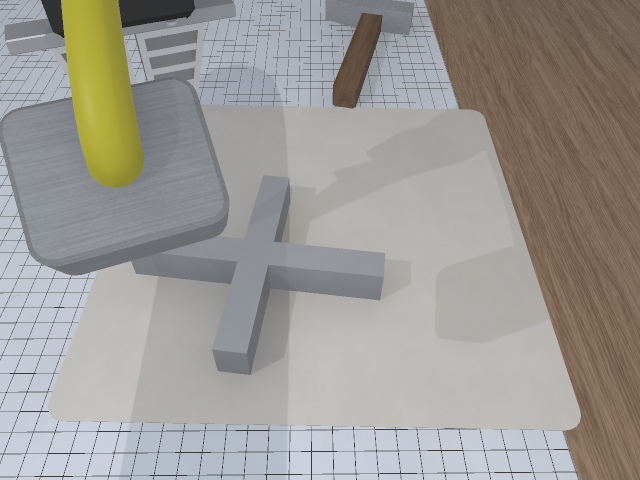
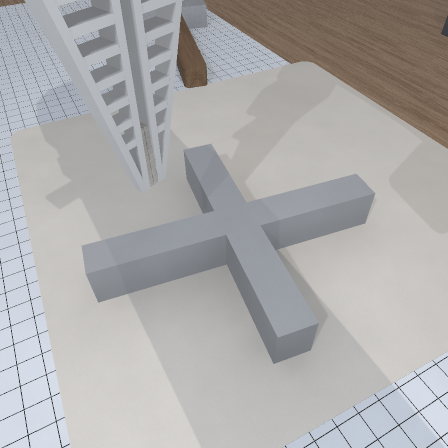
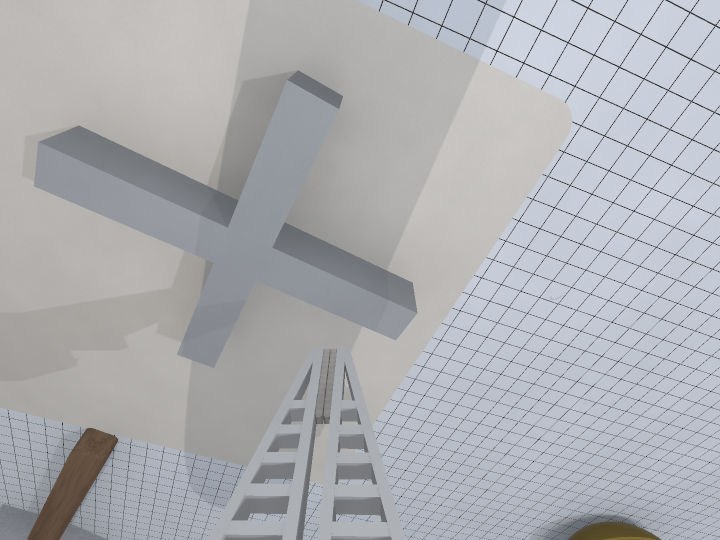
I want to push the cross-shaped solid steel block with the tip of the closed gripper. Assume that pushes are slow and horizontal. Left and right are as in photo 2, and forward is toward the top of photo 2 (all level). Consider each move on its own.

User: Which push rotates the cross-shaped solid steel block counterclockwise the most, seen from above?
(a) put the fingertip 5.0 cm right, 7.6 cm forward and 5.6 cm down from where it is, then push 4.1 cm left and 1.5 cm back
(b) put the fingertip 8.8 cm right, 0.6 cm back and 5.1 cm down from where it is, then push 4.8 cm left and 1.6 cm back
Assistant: (a)

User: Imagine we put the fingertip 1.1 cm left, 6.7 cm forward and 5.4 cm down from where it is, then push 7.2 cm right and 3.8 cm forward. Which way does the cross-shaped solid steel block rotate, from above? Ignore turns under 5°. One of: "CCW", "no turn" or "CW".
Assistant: CW

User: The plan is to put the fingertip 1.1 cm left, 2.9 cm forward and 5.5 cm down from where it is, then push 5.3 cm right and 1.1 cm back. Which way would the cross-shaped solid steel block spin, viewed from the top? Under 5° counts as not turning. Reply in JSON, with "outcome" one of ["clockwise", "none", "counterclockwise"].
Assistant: {"outcome": "none"}

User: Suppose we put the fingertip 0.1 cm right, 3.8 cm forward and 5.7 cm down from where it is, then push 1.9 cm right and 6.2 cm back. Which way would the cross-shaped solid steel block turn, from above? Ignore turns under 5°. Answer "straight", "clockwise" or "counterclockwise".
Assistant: counterclockwise

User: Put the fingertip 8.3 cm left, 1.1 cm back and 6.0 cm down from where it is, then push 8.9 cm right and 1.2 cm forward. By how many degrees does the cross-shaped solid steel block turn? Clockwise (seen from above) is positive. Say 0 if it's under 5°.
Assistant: -6

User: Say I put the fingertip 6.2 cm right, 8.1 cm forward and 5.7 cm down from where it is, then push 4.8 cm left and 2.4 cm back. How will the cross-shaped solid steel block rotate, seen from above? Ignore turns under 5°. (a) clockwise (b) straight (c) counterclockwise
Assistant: c

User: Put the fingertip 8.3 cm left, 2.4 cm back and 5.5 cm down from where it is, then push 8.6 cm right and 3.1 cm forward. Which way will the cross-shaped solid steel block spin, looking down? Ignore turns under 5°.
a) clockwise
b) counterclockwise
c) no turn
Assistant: c

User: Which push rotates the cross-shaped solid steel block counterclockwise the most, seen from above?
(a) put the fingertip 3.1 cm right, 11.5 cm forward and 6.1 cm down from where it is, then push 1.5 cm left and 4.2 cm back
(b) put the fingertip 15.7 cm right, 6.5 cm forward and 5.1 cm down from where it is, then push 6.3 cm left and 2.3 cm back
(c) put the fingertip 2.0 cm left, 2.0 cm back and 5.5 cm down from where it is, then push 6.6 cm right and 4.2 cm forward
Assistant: (a)

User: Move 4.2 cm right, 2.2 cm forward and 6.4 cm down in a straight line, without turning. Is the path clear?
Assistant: No.

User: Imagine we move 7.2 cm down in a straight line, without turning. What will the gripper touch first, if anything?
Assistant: The cross-shaped solid steel block
